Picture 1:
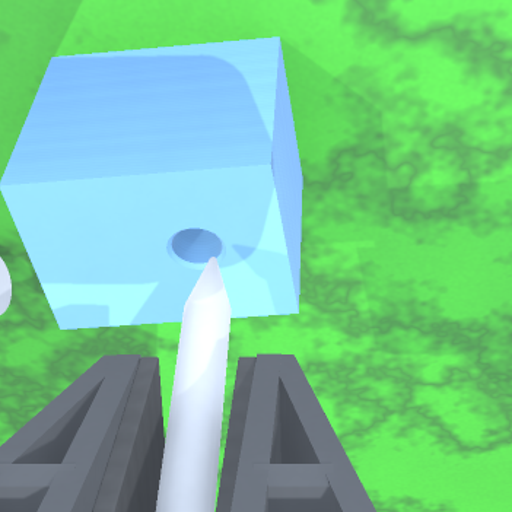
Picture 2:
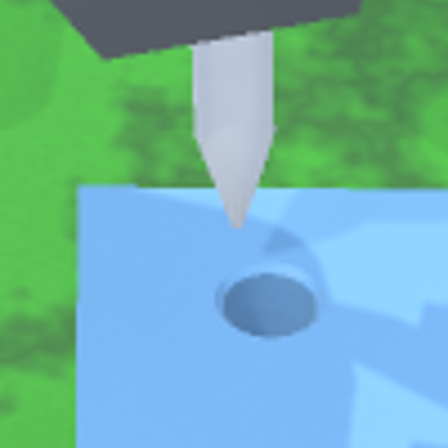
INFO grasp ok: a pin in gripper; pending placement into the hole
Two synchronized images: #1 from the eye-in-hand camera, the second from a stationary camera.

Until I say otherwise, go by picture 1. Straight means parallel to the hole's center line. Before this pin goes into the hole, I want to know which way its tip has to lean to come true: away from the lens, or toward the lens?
Toward the lens

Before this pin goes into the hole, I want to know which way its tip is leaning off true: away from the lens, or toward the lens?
Away from the lens

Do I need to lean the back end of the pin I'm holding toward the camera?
No.

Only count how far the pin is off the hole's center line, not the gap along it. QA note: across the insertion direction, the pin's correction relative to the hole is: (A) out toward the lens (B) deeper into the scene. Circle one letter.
B

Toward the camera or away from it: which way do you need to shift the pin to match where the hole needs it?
Away

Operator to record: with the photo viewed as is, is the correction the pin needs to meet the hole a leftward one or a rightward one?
Leftward

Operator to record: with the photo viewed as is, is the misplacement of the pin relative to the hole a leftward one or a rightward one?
Rightward
